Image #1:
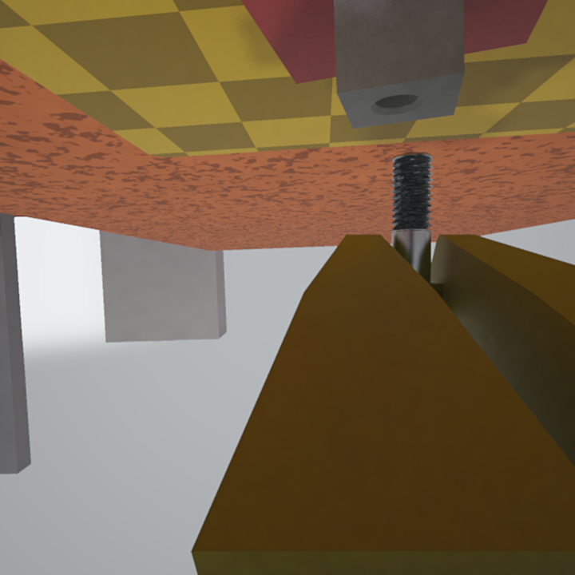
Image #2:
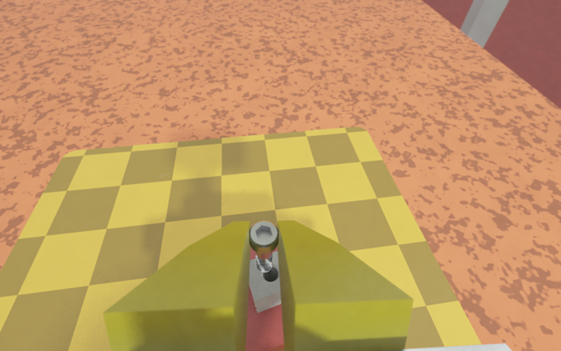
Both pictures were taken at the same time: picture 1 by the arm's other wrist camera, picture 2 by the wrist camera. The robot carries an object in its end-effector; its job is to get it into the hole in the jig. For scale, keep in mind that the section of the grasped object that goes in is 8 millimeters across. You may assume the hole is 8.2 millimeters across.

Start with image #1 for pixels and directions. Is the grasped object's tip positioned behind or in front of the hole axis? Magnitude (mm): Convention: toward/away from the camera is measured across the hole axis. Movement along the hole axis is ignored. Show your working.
Image #1: tip at (412, 157), hole at (396, 105)
Image #2: tip at (264, 265), hole at (270, 273)
Let g be the gap along the axis, d the offset away from image #1's camera, and s the offset to the right in image #1
s ≈ 2.8 mm
In image #1 it looks 10.0 mm out along the axis: 0.94 g + 0.34 d - 0.01 s = 10.0
In image #2 it looks 4.0 mm out along the axis: 0.38 g + 0.9 d - 0.23 s = 4.0
Solving: g = 10.4 mm, d = 0.8 mm
So: 0.8 mm behind

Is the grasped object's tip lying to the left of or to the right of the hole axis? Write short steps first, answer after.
Tip at (412, 157), hole at (396, 105)
Gap along the axis ≈ 10.4 mm
Pushed straight in, it lands at (411, 104)
Its miss has a component of 14.7 px to the right
Scale that way ≈ 5.23 px/mm
Offset = 14.7 / 5.23 = 2.8 mm
So: right

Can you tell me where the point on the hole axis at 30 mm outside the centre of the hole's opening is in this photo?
(400, 255)

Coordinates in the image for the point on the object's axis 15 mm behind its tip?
(411, 231)

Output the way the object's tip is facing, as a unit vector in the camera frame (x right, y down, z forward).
[0.00, -1.00, -0.04]

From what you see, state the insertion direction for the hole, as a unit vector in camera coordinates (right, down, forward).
[-0.04, -1.00, -0.05]

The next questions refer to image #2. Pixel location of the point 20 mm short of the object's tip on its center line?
(264, 246)

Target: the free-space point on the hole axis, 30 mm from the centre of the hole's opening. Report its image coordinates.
(269, 246)

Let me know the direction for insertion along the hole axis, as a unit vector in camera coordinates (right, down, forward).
[-0.01, 0.66, 0.75]

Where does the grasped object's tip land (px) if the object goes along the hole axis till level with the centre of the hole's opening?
(265, 273)
